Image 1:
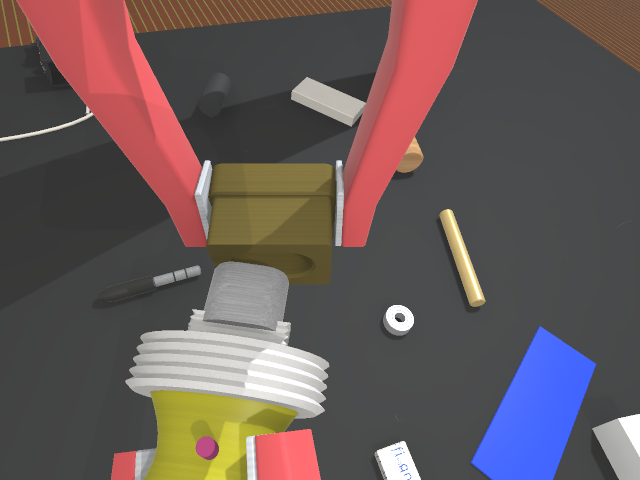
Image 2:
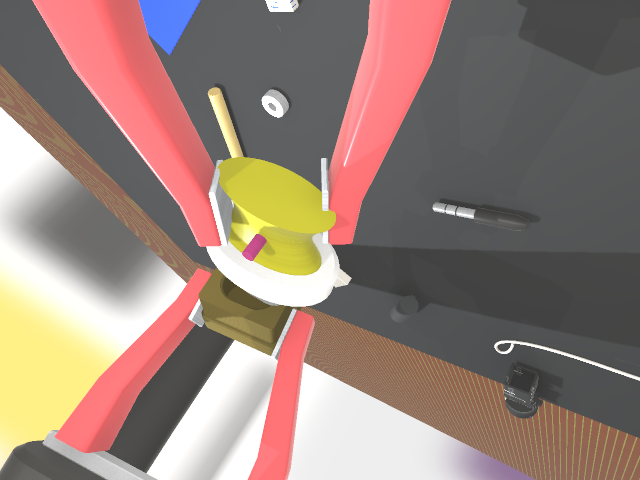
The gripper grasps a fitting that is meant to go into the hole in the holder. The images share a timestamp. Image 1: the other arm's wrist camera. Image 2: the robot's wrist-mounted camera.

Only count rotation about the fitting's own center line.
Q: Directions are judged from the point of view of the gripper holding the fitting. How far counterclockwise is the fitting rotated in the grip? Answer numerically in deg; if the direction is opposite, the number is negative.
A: -29
